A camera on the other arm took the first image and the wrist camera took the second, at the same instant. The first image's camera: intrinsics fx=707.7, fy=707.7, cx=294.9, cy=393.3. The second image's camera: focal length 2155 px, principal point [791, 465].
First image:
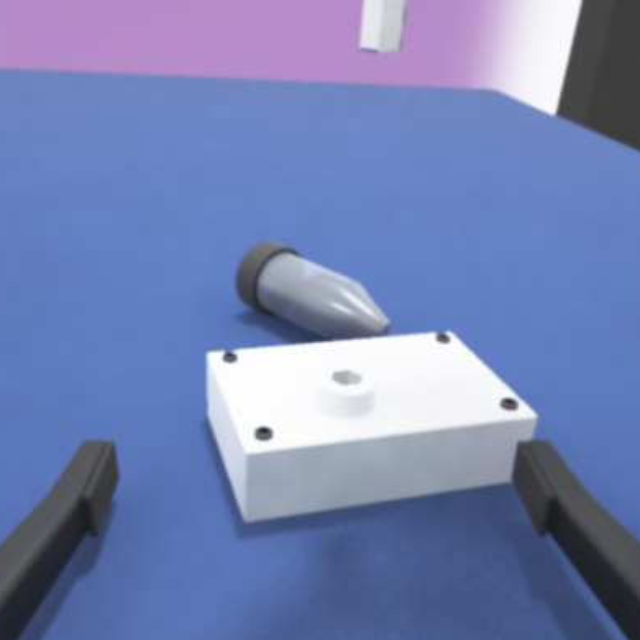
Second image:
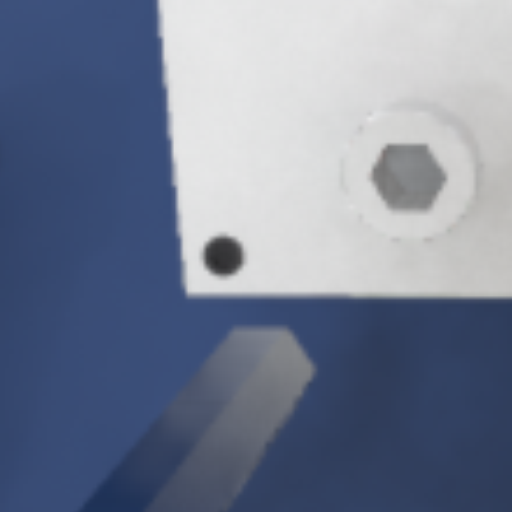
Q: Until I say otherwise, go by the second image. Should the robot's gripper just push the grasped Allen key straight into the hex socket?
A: Yes. It's lined up and straight, so guide it straight in.
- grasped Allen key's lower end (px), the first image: [380, 50]
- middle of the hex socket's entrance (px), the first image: [346, 377]
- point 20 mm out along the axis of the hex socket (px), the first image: [353, 306]
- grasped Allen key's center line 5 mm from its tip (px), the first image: [383, 23]
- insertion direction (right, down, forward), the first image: [-0.05, 0.85, 0.52]
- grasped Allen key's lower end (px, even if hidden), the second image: [265, 368]
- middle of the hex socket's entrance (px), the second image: [408, 177]
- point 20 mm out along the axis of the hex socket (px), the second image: [378, 216]
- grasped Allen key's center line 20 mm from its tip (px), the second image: [208, 444]
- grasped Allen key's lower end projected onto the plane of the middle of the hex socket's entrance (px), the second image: [408, 175]
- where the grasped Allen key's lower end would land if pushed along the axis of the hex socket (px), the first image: [346, 377]
